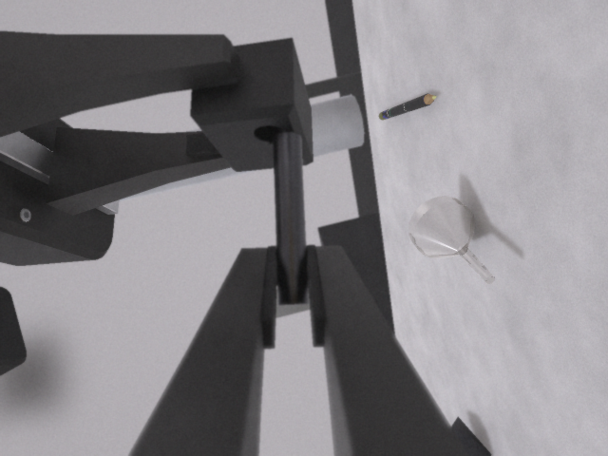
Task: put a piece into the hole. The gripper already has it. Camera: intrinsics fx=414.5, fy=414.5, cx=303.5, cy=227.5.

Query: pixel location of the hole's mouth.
(269, 134)

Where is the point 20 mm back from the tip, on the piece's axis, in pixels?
(289, 206)

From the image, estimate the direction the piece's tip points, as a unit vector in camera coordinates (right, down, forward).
[-0.04, -0.98, 0.20]

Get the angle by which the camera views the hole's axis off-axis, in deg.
61°

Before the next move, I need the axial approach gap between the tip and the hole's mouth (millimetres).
1.2 mm

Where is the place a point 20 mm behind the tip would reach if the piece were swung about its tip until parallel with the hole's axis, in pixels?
(288, 204)

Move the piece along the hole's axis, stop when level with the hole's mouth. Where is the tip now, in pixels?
(286, 134)

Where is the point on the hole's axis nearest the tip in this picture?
(269, 137)

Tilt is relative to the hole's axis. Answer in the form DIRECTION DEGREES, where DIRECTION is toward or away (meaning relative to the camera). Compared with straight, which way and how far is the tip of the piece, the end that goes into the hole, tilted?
toward 5

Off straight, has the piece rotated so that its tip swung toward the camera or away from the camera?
Toward the camera

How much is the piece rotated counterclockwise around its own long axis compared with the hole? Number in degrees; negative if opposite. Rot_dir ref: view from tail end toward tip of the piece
2

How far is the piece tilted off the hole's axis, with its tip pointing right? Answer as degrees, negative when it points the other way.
-1

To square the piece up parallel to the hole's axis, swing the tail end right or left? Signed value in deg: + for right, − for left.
-1
